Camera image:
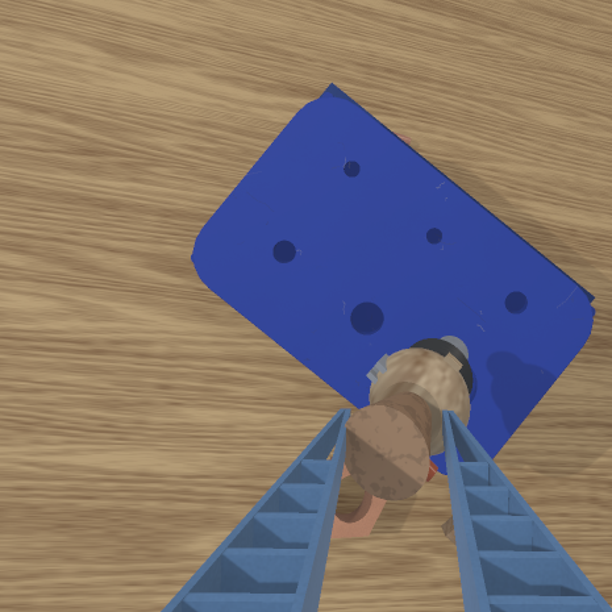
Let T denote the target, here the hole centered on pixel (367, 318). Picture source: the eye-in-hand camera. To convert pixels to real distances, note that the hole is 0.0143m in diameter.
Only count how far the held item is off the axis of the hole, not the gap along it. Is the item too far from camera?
Yes

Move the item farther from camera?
No

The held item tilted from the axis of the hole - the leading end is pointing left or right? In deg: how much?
right, 20°

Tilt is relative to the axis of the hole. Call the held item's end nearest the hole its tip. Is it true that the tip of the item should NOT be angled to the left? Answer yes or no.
no

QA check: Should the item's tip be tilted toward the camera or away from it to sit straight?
The tip should be tilted 2° away from the camera.
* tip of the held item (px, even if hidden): x=451, y=352
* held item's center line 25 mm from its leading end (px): x=432, y=380
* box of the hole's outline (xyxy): [350, 302, 383, 335]
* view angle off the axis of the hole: 17°
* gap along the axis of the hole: 29.8 mm
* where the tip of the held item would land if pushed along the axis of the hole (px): x=445, y=327
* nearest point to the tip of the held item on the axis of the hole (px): x=361, y=342
